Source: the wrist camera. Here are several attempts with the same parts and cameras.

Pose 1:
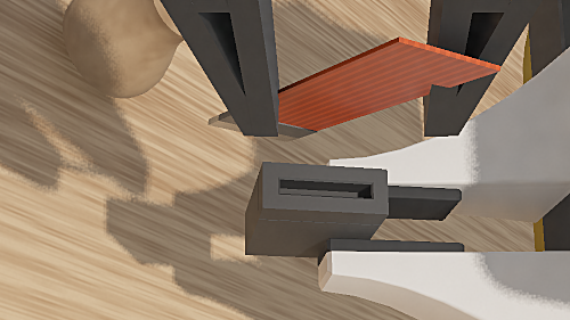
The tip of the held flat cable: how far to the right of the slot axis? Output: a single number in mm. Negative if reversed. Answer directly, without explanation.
-14
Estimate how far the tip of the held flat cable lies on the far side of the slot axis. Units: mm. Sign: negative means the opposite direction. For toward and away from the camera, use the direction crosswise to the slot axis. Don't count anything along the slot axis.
3
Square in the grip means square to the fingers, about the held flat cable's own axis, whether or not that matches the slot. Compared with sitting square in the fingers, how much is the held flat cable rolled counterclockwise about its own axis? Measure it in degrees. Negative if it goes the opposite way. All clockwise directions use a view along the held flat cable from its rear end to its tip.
-6
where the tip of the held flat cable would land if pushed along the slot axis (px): x=246, y=138

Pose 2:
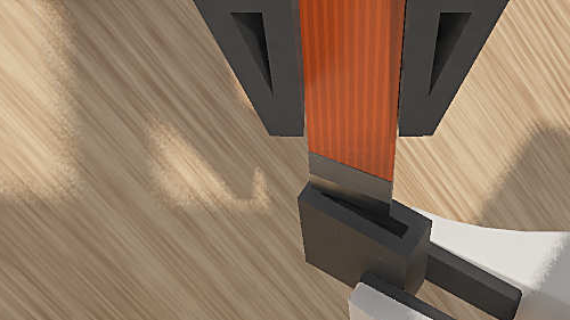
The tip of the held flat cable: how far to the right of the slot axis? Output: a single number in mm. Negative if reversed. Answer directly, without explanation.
-2
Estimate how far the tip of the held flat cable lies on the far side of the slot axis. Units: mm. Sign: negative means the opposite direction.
1
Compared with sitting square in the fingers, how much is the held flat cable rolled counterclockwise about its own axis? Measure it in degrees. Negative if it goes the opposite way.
-24
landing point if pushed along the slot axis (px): x=350, y=201

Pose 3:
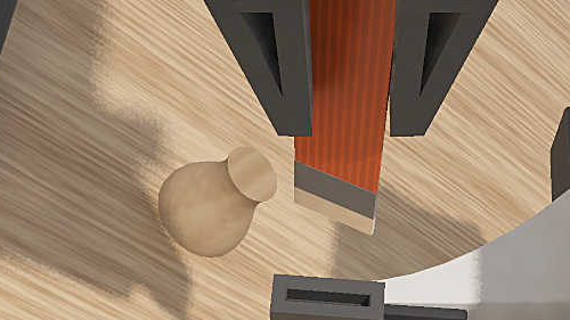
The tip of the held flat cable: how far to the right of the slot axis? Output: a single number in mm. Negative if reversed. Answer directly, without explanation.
0
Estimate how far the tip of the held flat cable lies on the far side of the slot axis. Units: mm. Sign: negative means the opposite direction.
0
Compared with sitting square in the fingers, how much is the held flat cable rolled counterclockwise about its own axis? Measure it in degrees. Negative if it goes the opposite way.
-26
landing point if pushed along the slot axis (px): x=328, y=296

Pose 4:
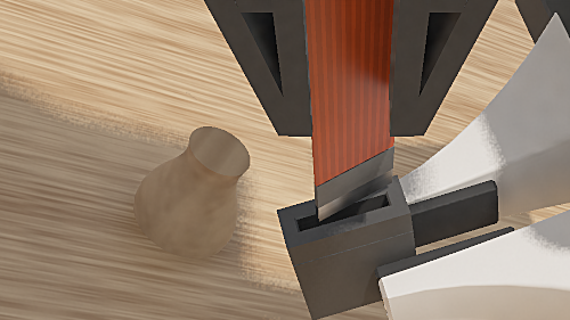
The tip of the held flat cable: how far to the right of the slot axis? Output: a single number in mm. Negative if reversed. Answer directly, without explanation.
2
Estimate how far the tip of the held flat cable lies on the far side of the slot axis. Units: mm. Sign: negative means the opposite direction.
0
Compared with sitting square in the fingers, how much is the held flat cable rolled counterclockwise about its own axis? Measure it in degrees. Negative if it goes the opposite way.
32
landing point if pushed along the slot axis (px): x=355, y=207

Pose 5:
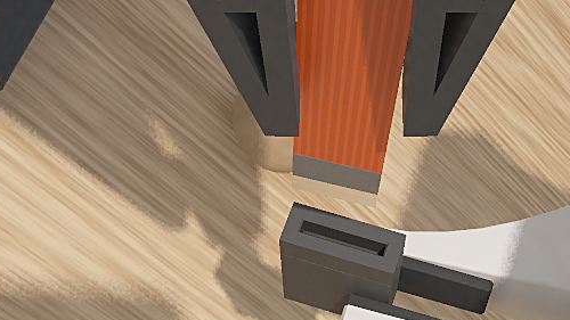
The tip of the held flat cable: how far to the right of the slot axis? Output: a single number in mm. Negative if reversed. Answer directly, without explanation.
-2
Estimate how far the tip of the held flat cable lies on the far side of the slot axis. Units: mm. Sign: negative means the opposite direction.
0
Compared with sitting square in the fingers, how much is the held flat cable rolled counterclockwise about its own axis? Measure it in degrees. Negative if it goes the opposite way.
-13
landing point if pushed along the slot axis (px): x=333, y=234

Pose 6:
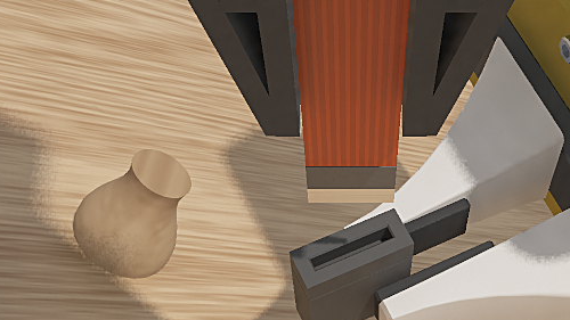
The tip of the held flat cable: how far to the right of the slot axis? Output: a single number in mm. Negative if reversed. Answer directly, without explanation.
0
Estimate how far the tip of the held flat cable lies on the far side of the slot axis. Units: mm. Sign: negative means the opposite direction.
0
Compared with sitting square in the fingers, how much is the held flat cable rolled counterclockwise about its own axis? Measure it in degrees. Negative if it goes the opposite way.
0
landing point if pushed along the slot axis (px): x=351, y=248

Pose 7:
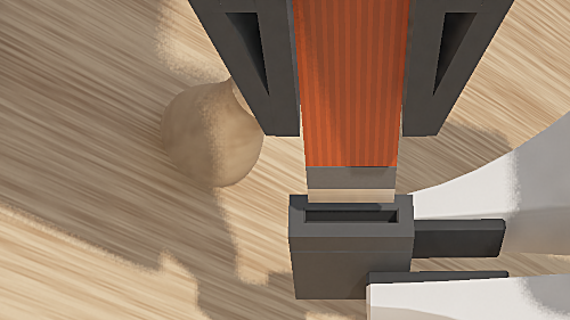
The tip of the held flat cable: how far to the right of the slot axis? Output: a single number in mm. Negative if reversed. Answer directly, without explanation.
0
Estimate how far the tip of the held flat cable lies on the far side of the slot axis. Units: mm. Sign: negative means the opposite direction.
0
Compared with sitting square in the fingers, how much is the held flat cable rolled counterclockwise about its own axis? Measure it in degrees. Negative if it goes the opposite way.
0
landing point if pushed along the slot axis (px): x=351, y=215

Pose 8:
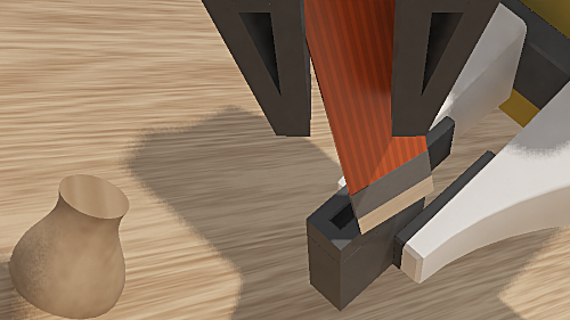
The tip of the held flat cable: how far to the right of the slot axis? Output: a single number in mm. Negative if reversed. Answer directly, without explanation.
4
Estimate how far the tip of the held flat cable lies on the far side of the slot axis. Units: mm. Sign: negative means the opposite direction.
-4
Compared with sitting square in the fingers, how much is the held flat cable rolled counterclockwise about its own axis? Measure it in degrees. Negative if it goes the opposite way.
31
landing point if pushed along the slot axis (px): x=395, y=217
